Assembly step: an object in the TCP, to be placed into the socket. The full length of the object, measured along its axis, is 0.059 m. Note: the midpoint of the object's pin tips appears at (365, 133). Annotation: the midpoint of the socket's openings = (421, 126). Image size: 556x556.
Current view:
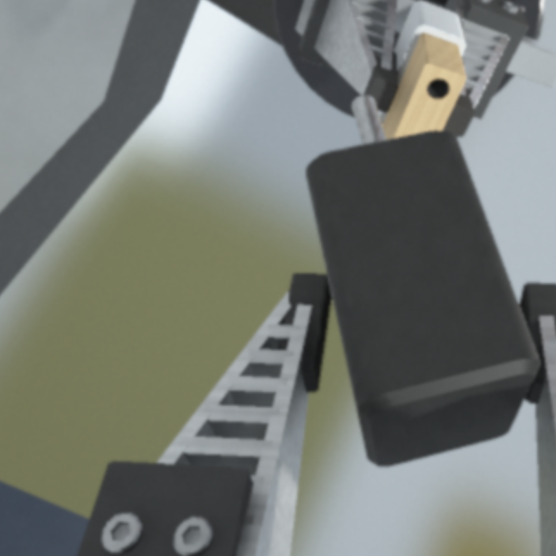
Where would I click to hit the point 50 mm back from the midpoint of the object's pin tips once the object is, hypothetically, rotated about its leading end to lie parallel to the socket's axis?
(361, 314)

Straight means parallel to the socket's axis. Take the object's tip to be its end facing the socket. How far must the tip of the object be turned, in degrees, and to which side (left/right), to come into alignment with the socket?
12 degrees, right

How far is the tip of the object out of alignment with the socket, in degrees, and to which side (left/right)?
12 degrees, left

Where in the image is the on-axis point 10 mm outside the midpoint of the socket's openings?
(423, 151)

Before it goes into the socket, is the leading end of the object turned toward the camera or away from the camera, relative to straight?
toward

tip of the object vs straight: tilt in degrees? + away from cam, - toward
-22°

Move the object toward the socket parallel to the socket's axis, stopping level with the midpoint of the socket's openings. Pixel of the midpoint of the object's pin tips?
(366, 107)

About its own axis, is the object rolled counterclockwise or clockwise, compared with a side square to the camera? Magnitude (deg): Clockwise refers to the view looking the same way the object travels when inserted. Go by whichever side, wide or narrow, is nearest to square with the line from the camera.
clockwise, 7 degrees

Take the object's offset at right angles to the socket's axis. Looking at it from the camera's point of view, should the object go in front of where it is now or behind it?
behind

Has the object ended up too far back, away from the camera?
No

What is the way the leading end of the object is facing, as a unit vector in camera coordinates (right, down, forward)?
[-0.24, -0.82, 0.52]

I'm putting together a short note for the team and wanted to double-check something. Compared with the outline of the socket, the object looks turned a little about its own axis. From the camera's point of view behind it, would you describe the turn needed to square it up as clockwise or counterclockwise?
Clockwise

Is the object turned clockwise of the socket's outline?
No.

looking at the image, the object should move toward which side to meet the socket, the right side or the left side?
the right side

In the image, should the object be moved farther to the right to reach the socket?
Yes

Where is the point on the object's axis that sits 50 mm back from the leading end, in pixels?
(433, 372)

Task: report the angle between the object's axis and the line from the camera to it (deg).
52 degrees
